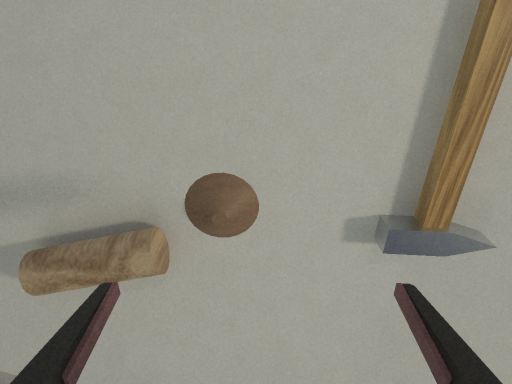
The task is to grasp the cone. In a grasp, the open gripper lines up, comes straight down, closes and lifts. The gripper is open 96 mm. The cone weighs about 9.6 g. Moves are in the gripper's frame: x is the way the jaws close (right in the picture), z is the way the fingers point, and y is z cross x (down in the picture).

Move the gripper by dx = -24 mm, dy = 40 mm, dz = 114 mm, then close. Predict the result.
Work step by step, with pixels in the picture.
Open fingertips: (152, 216) and (290, 217)
Their height above the table: 11 mm
Way in: clear.
The fingers overlap it by 7 mm from their tips.
They meet a corner or a slope.
That's too steep for friction to hold.
Answer: It slips out of the fingers as they lift.

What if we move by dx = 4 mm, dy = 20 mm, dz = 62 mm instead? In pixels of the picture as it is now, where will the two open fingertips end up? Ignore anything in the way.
(174, 235) and (354, 236)

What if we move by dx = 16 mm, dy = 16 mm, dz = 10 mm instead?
(177, 299) and (419, 300)
